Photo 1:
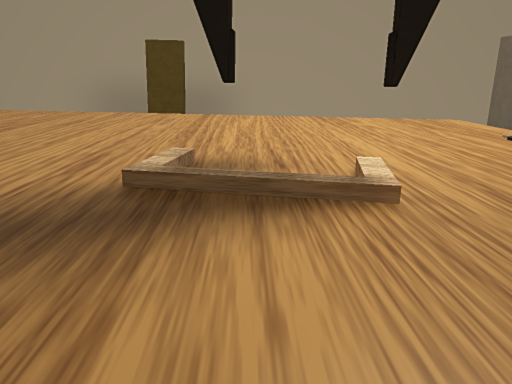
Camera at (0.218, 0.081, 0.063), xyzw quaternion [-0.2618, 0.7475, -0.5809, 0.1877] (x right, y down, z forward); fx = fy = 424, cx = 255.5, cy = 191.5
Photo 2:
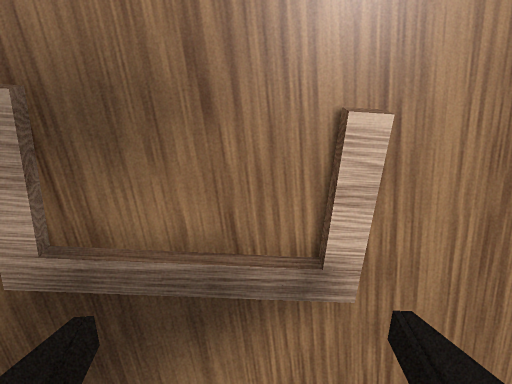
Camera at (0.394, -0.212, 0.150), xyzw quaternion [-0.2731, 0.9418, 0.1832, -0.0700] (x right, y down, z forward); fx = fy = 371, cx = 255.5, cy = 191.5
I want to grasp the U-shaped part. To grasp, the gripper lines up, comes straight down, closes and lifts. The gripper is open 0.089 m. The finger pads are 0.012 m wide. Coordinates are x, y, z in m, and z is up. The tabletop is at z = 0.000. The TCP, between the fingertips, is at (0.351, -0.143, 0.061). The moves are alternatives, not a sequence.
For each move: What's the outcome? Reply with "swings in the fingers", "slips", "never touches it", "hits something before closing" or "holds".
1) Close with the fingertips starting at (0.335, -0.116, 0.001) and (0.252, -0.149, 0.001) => hits something before closing
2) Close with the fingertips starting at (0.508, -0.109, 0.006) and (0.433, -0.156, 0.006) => holds
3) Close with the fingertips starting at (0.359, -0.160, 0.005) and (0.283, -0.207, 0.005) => holds
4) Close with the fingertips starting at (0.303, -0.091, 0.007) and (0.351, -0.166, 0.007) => holds
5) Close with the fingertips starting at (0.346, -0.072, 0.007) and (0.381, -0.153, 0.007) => holds
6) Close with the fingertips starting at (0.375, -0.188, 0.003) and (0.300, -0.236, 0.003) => holds
